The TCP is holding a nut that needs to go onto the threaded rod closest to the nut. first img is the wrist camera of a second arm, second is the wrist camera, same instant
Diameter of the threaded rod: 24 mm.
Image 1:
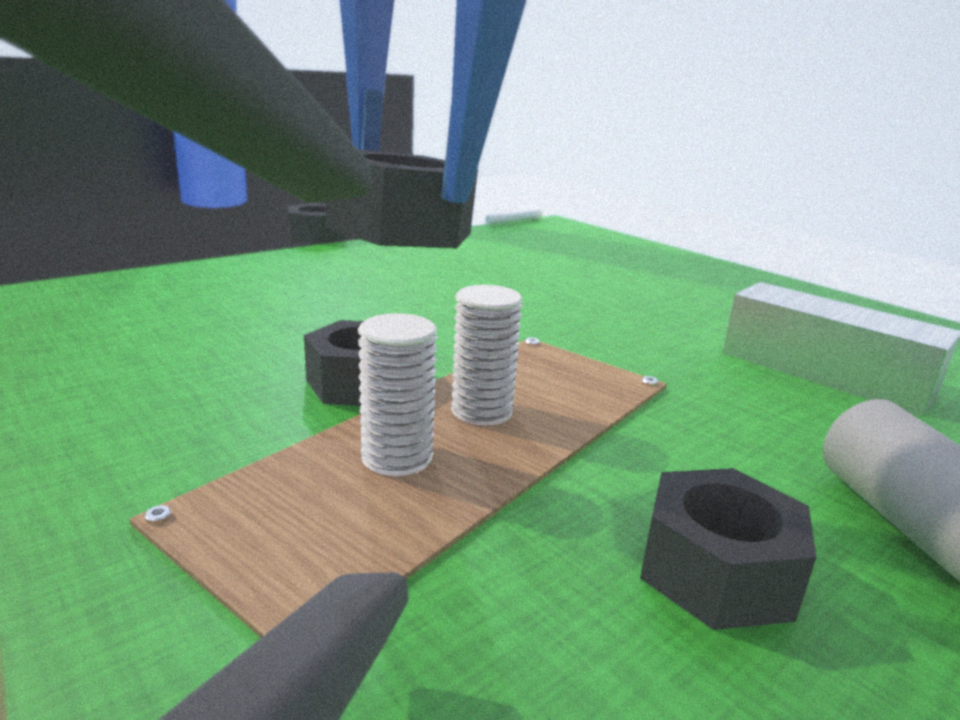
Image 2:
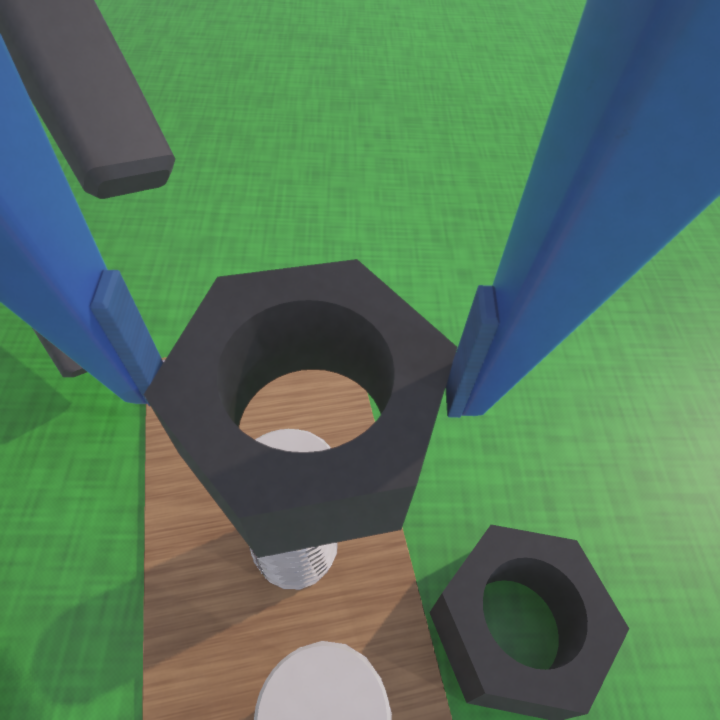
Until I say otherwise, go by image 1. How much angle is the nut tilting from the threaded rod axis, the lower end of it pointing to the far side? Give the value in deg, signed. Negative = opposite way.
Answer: -1
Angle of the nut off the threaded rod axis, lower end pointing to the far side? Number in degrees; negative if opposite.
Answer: -1
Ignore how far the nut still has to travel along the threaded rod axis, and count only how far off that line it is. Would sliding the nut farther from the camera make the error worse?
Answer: Yes
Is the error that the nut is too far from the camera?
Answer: Yes
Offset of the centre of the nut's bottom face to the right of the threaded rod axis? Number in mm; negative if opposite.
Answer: 0.6
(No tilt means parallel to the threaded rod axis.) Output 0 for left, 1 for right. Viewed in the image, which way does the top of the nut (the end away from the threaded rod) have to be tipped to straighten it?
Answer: 0
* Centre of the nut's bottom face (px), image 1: (400, 231)
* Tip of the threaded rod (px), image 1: (398, 326)
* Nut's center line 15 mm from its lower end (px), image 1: (405, 180)
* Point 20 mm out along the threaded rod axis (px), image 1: (398, 261)
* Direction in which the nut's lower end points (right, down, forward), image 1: [-0.12, 0.92, 0.37]
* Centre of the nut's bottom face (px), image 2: (311, 431)
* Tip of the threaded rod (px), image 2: (286, 474)
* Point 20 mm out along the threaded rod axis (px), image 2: (281, 428)
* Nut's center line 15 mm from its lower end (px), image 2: (308, 388)
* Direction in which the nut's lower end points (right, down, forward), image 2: [-0.04, 0.54, 0.84]
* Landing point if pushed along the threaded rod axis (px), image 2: (313, 495)
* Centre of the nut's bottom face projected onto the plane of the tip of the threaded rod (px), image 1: (400, 317)
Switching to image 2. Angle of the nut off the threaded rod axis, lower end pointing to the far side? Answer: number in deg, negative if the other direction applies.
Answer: 4
